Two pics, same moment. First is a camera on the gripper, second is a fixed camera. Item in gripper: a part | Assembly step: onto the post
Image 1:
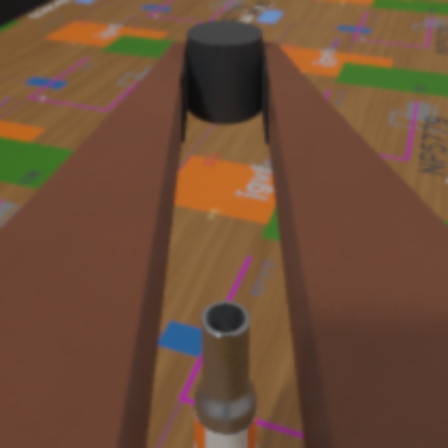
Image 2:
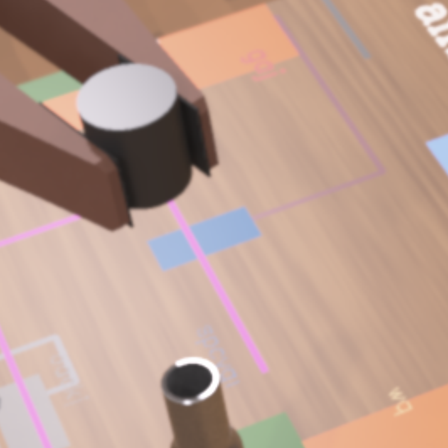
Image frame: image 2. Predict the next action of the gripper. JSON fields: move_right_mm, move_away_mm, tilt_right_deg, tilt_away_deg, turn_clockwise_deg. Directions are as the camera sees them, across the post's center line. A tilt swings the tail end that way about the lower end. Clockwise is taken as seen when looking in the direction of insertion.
{"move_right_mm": -0.4, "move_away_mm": 0.6, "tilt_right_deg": 0, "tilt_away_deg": 0, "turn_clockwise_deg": 0}
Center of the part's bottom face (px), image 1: (224, 108)
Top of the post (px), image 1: (225, 317)
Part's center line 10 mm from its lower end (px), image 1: (224, 65)
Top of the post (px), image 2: (189, 380)
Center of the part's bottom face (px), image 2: (145, 178)
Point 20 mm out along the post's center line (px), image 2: (172, 307)
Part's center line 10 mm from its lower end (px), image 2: (134, 132)
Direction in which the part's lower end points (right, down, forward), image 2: [0.07, 0.62, 0.78]
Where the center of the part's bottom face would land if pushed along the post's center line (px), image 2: (192, 381)
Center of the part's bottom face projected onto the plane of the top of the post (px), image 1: (225, 315)
